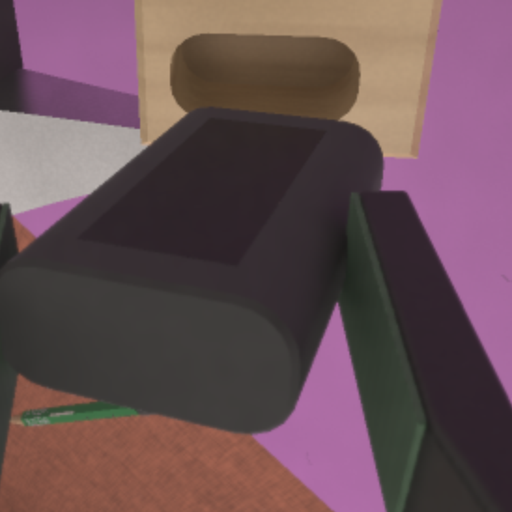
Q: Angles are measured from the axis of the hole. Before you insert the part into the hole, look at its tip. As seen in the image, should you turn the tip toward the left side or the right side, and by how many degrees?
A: The left side, 13 degrees
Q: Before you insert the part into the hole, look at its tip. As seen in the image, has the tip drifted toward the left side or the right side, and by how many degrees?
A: The right side, 13 degrees
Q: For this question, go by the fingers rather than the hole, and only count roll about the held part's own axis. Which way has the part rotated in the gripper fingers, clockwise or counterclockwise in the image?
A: Clockwise
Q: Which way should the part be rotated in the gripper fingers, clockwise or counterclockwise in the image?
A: Counterclockwise
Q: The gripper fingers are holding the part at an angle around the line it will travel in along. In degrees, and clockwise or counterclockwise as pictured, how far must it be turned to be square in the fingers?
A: 2 degrees, counterclockwise
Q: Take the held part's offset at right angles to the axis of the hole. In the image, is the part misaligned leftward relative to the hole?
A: No
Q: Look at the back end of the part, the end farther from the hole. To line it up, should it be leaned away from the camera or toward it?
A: Away
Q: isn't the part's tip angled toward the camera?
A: no
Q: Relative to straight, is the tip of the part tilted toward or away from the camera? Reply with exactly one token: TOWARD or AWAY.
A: AWAY
